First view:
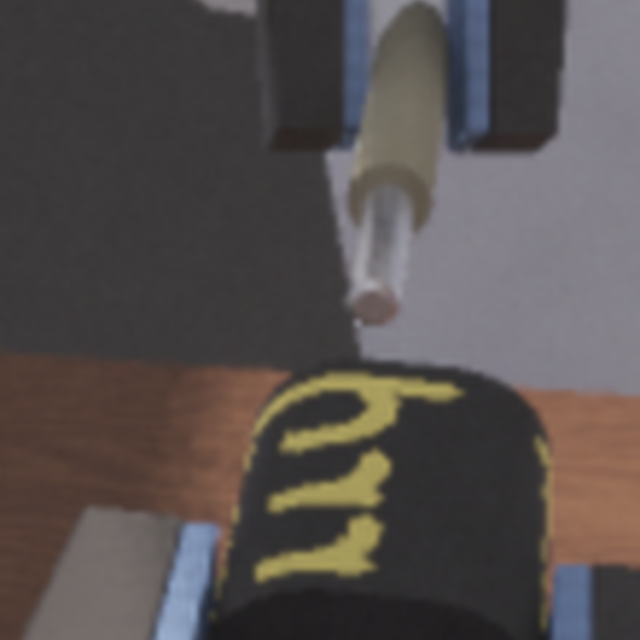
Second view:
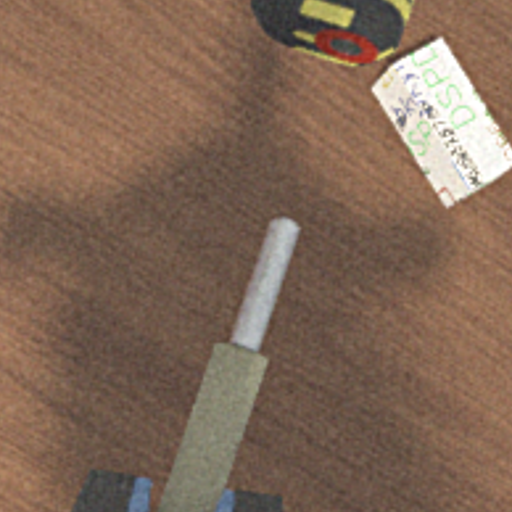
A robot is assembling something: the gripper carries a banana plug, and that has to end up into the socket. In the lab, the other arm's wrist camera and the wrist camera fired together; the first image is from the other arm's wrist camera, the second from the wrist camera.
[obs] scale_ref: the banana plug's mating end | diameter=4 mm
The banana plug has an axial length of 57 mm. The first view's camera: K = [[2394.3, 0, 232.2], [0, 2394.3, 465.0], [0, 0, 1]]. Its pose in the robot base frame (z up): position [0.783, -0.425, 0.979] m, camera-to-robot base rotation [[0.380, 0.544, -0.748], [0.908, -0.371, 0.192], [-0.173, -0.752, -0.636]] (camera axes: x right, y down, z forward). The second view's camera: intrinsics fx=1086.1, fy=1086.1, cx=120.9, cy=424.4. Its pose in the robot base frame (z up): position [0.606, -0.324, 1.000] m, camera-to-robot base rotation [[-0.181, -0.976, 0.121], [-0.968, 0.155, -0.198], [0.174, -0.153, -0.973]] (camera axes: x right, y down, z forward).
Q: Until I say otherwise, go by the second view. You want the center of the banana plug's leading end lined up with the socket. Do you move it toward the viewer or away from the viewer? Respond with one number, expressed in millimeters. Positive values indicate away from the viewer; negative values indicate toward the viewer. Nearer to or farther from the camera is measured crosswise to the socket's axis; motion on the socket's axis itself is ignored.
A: -2.6
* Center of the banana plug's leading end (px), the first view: [371, 307]
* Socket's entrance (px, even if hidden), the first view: [348, 438]
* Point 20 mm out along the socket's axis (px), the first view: [372, 297]
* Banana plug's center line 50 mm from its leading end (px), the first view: [414, 52]
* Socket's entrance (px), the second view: [346, 46]
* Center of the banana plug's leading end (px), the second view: [286, 221]
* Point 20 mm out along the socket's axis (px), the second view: [295, 192]
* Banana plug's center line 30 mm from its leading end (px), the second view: [211, 440]
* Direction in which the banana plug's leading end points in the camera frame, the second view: [0.33, -0.94, 0.05]
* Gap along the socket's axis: 23.2 mm
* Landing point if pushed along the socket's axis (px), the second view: [343, 55]
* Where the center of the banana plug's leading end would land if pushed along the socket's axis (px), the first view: [344, 470]
